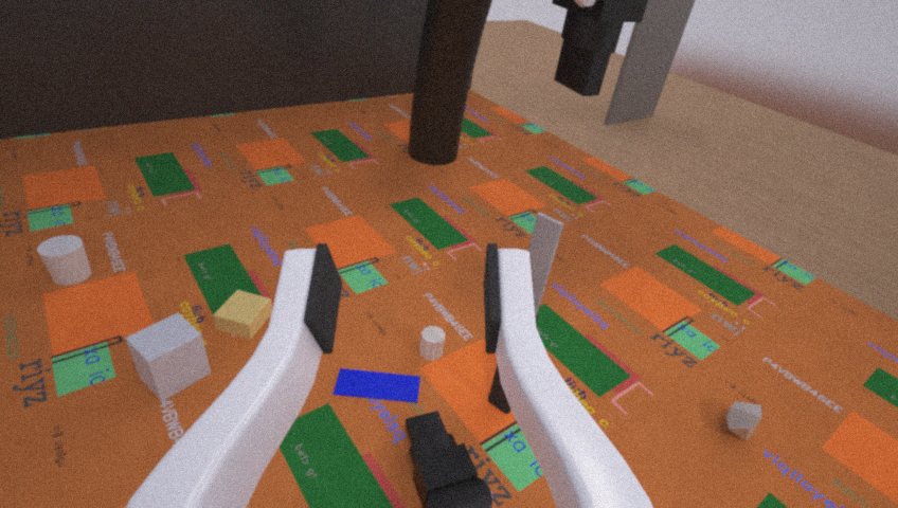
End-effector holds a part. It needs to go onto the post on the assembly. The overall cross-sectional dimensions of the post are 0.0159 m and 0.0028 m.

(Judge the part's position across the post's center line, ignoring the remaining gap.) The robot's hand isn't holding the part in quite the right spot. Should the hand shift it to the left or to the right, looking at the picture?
It should shift it to the right.
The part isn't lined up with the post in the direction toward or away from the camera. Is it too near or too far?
Too far
